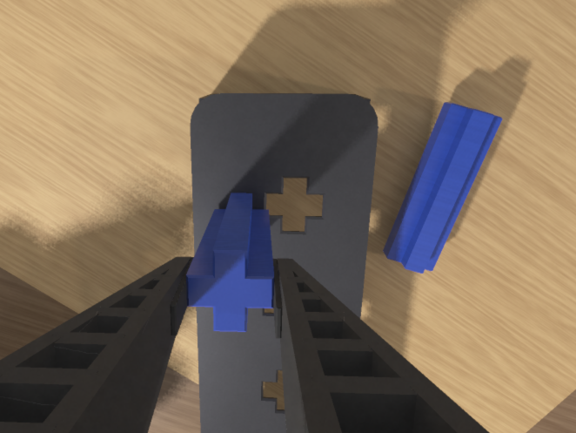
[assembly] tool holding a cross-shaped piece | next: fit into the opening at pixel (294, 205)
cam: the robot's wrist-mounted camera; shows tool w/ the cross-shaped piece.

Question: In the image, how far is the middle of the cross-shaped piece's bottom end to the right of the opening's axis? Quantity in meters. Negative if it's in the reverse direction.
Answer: -0.0213
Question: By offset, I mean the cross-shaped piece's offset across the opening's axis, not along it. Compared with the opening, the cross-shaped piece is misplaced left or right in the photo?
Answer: Left
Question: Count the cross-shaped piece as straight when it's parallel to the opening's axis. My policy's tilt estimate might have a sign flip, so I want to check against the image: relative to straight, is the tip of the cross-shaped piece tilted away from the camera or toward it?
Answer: The tip is tilted away from the camera.
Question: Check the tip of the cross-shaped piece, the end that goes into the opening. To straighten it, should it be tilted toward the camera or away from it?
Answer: Toward the camera
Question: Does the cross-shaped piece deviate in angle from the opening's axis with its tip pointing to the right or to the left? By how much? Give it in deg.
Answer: 2 degrees left
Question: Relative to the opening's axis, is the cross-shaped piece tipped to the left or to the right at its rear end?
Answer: right
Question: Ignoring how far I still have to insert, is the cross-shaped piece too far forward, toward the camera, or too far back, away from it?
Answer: It's too far back.
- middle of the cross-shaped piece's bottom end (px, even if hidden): (241, 219)
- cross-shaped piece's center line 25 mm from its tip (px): (238, 236)
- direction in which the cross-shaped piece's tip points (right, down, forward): [0.04, -0.23, 0.97]
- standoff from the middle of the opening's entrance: 0.0011 m
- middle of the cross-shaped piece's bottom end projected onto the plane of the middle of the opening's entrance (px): (241, 218)
